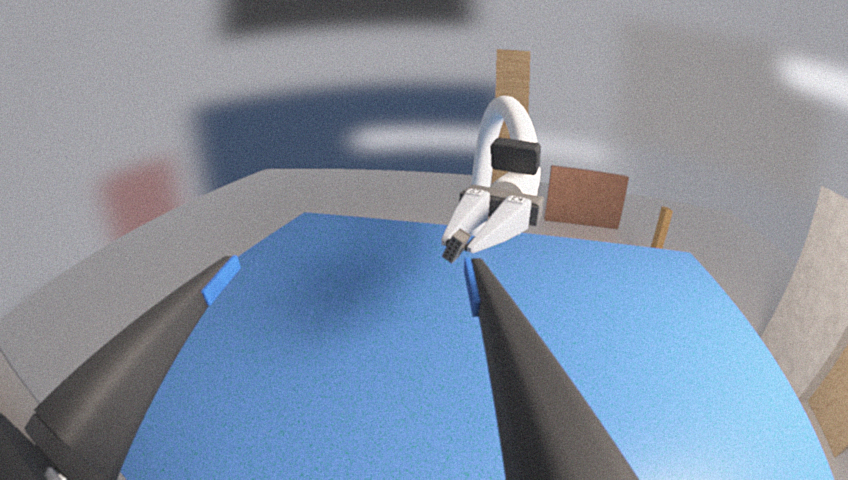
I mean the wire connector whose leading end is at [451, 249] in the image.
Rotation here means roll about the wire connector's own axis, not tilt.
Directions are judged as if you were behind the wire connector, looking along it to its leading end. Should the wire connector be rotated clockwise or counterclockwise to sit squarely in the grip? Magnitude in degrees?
clockwise, 23 degrees
